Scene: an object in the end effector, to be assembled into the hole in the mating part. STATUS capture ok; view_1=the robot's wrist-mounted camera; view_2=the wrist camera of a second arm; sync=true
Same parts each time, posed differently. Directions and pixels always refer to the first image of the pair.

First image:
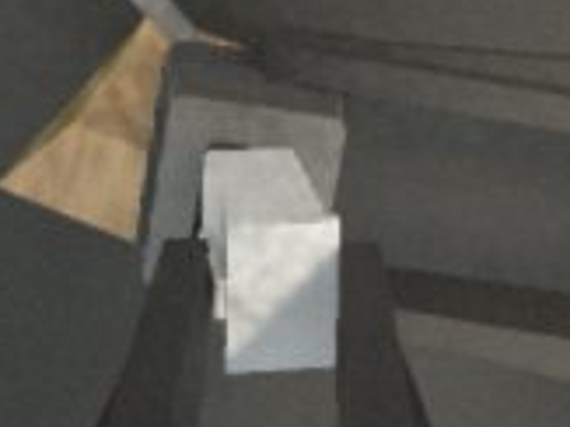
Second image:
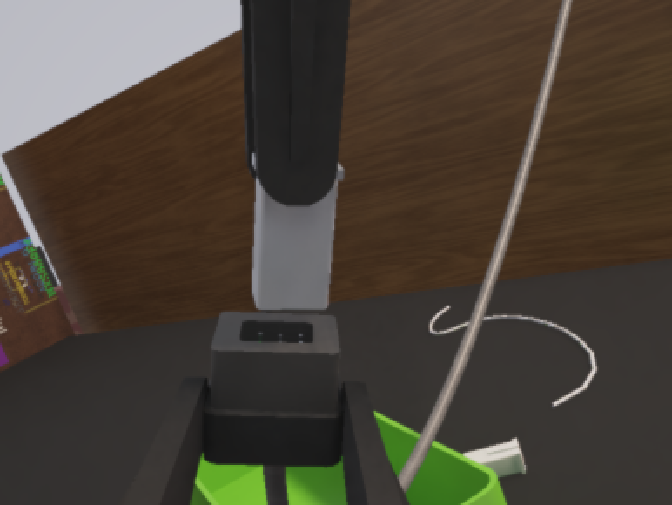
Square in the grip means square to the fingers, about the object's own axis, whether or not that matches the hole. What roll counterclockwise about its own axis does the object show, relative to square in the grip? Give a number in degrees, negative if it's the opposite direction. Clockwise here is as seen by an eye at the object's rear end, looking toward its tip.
0
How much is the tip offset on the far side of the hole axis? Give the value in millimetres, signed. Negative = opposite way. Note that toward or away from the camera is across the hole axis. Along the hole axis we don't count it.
-2.1
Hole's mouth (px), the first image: (244, 203)

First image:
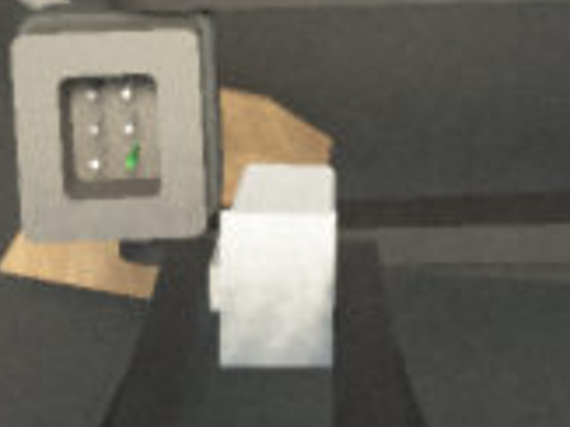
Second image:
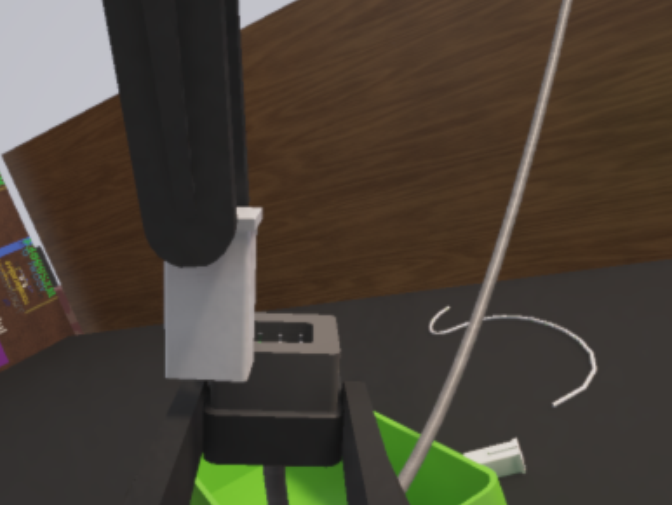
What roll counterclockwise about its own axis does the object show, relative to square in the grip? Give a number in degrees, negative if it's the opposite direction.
0
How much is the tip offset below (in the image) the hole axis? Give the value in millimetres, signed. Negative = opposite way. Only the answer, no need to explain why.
10.6
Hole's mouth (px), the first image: (109, 137)

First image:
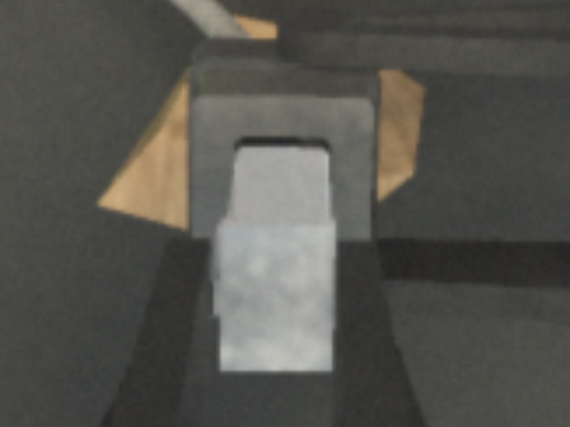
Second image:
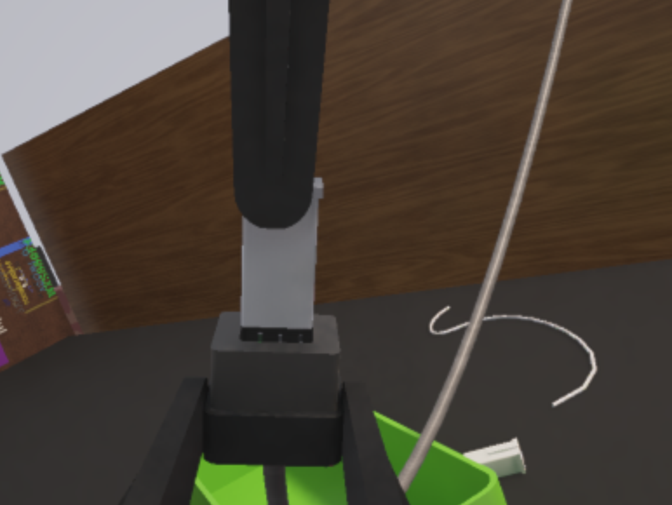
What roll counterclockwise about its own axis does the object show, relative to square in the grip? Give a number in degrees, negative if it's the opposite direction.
0
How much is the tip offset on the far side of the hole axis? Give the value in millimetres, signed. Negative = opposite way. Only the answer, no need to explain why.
0.0
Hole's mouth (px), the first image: (281, 196)

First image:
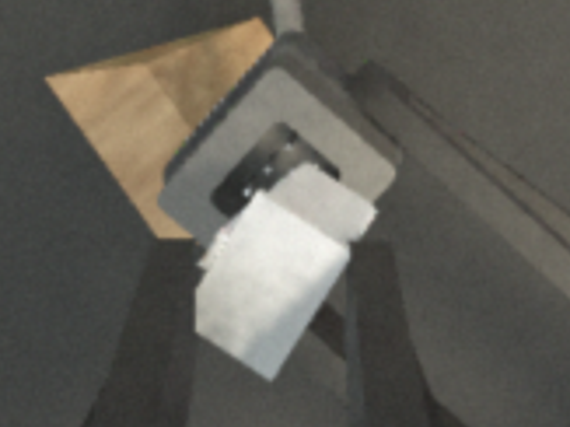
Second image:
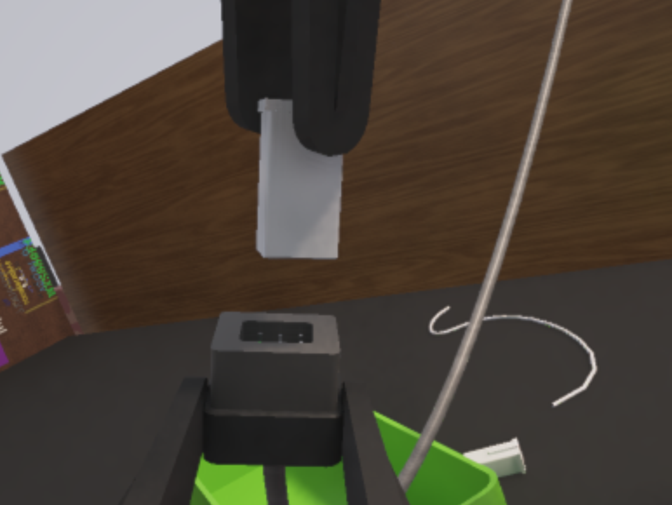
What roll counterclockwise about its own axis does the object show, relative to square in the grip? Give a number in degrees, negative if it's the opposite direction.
-31
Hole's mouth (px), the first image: (275, 187)

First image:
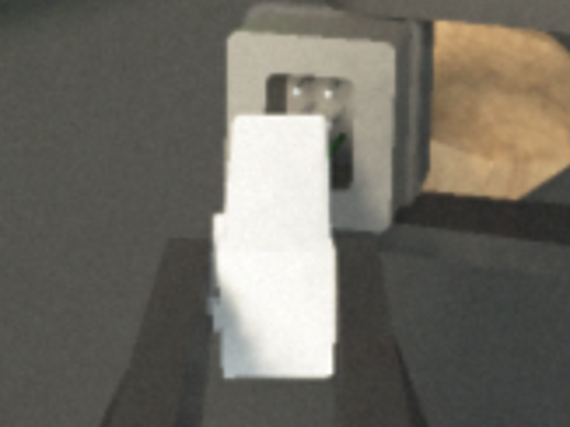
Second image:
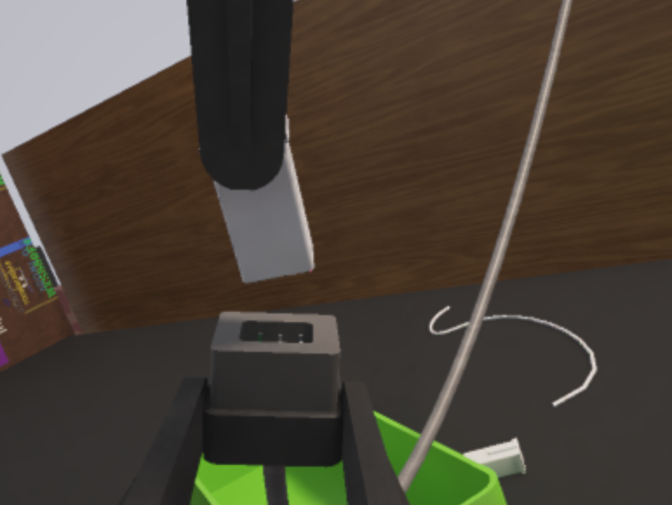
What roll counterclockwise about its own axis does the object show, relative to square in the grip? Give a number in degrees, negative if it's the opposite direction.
2
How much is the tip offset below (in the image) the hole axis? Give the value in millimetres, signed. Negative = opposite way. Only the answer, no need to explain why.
0.1
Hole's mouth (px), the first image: (308, 132)

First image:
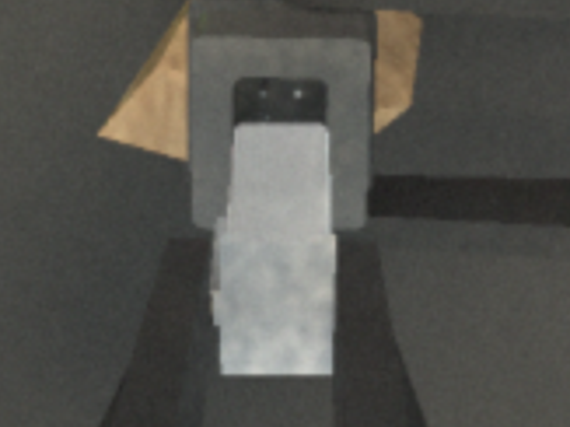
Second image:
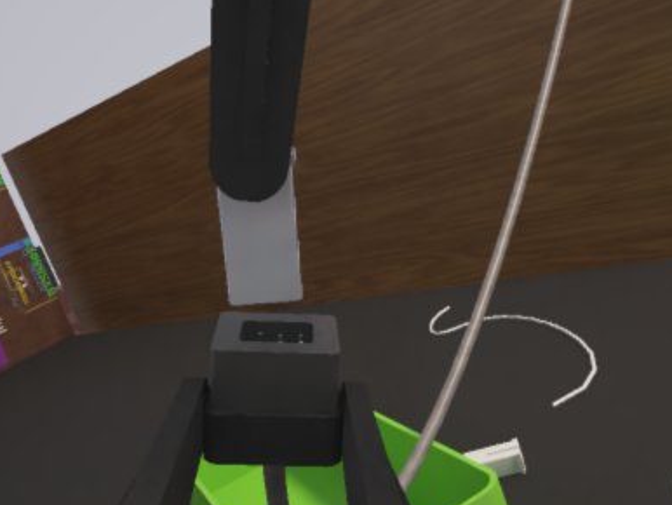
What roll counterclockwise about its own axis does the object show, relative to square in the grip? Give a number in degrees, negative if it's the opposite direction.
0
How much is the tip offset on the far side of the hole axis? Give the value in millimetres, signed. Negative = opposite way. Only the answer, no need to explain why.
2.3
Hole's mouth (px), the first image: (279, 135)
